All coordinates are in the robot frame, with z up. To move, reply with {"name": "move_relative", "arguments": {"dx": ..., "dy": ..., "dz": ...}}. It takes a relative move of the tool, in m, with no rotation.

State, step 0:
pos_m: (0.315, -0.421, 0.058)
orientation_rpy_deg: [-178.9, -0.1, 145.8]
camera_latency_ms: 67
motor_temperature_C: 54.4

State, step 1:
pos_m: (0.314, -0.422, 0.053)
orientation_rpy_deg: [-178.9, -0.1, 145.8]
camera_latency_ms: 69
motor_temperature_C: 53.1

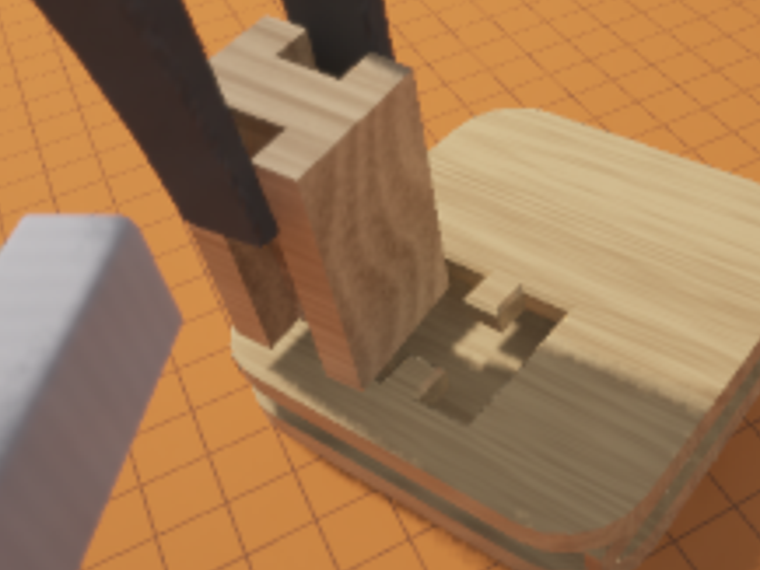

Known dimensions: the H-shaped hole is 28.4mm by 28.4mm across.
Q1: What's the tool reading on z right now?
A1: 0.053

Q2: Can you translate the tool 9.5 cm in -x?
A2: {"name": "move_relative", "arguments": {"dx": -0.095, "dy": 0.000, "dz": 0.000}}

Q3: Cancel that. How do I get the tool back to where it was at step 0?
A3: {"name": "move_relative", "arguments": {"dx": 0.001, "dy": 0.001, "dz": 0.005}}
